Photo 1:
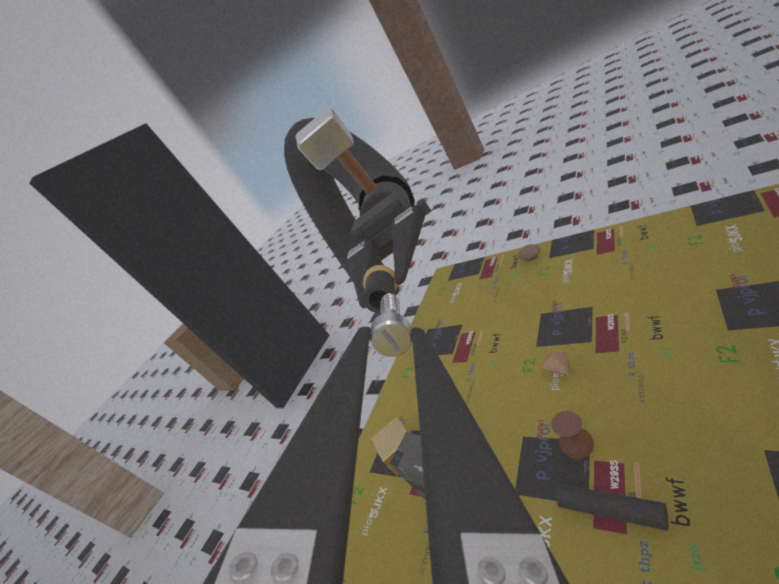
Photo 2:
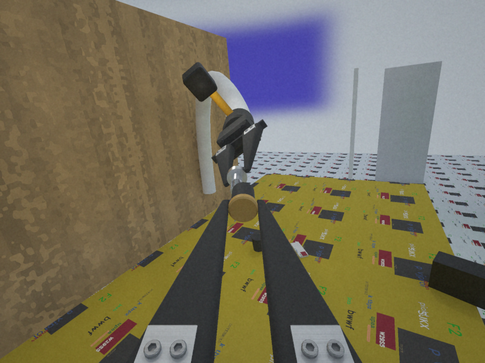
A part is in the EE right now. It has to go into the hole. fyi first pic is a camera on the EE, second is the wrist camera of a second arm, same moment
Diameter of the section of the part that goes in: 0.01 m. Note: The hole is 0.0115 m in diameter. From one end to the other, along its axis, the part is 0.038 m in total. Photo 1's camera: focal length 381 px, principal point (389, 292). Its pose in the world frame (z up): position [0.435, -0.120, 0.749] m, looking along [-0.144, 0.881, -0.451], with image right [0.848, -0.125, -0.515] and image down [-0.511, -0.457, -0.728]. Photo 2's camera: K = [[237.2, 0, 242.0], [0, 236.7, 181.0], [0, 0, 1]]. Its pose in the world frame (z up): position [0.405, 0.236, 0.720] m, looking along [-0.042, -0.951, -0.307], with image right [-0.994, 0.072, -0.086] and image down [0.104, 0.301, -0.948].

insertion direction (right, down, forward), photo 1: [0.00, -0.41, 0.91]
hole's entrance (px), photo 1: (379, 299)
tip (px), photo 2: (236, 192)
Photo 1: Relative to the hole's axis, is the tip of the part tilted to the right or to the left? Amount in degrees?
1° left
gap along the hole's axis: 5 mm
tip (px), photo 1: (390, 301)
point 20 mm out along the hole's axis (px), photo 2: (243, 181)
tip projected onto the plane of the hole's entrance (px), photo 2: (236, 194)
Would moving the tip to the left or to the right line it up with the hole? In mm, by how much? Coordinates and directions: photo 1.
6 mm left
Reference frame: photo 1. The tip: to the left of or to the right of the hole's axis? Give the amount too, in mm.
6 mm right
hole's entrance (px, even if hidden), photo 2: (243, 191)
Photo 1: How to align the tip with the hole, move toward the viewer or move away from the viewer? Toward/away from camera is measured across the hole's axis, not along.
away
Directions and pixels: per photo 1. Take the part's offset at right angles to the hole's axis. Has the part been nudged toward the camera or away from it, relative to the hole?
Toward it
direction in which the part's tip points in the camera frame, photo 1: [-0.01, -0.43, 0.90]
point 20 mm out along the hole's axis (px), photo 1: (378, 316)
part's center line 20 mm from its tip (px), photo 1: (390, 320)
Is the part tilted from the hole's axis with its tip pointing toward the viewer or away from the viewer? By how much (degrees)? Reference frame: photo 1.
1° toward
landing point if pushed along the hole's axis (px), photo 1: (390, 297)
